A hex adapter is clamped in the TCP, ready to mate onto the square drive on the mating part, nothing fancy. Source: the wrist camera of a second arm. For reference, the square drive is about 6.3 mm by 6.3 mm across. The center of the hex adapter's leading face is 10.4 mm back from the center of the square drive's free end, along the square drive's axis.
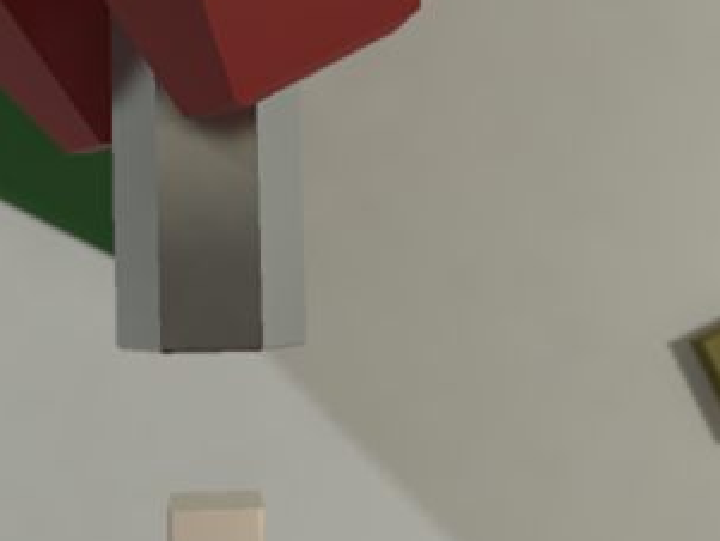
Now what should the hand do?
It's lined up and straight, so slide it straight on.
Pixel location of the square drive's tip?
[215, 500]
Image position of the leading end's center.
[211, 348]
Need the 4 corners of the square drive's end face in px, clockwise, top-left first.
[170, 492], [259, 490], [263, 508], [166, 511]
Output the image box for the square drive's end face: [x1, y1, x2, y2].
[166, 490, 263, 511]
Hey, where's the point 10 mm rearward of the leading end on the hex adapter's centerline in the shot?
[208, 203]
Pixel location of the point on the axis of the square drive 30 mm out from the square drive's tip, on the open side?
[205, 65]
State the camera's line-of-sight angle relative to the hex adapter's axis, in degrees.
87 degrees
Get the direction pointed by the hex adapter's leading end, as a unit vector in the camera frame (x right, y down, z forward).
[0.02, 1.00, -0.05]
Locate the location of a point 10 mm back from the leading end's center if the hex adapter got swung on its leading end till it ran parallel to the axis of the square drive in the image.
[208, 203]
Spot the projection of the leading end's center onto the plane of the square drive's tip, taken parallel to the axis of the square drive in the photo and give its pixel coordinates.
[215, 500]
